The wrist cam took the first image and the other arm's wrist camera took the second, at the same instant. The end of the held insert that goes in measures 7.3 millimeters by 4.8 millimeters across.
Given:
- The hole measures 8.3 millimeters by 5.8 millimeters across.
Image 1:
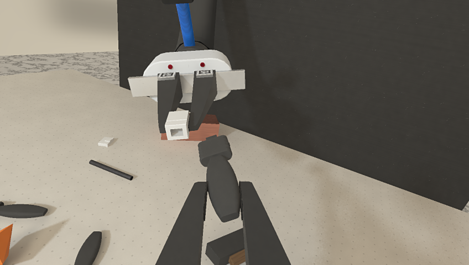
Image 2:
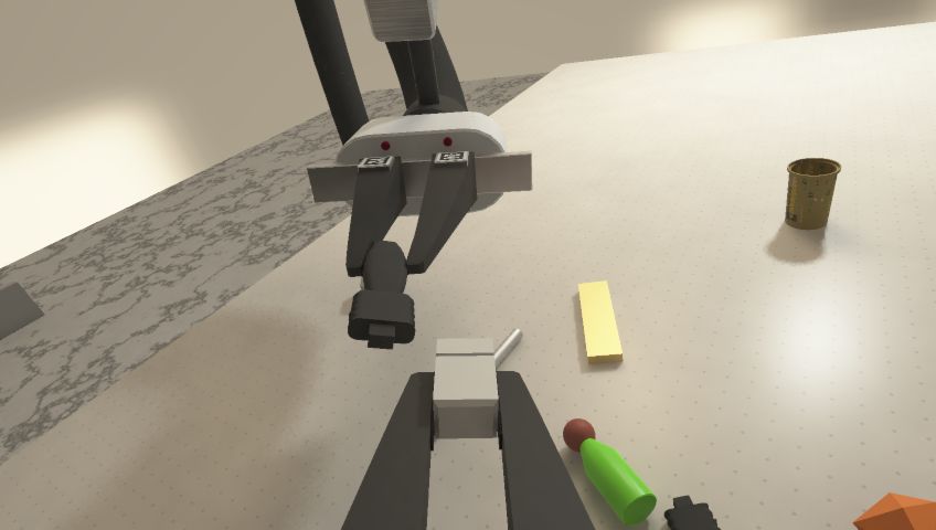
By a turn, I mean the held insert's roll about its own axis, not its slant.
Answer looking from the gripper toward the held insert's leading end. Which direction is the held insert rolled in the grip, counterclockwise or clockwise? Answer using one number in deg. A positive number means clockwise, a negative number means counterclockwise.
-15
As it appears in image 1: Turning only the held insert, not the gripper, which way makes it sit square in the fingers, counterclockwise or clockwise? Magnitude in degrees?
Clockwise, 15 degrees
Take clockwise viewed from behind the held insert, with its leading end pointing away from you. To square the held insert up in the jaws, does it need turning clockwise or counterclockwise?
Clockwise
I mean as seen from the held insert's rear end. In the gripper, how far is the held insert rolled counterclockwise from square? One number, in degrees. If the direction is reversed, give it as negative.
15
